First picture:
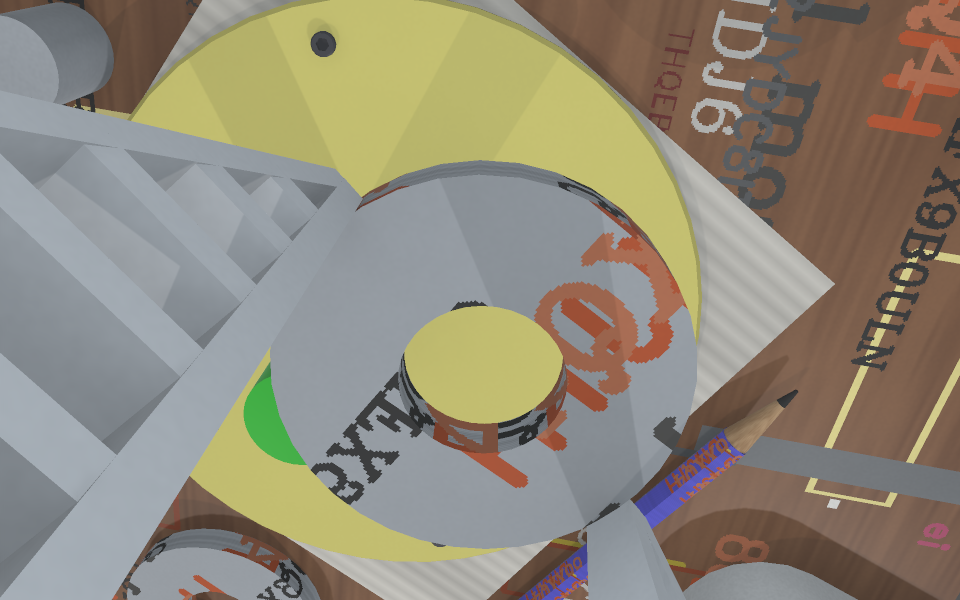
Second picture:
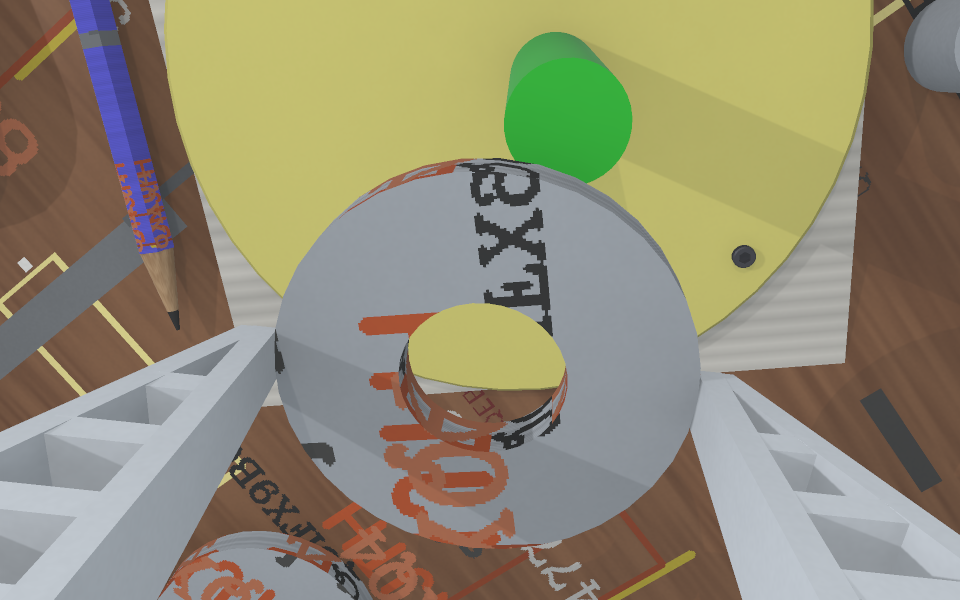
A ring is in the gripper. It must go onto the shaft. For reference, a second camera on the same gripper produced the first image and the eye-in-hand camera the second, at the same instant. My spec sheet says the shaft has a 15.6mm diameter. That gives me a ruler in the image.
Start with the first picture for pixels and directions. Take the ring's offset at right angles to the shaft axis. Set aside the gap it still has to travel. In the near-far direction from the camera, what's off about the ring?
It's too near the camera.

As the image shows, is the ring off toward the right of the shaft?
Yes

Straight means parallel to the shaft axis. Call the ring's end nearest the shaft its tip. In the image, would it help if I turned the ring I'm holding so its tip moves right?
Yes

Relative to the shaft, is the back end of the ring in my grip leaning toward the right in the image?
Yes
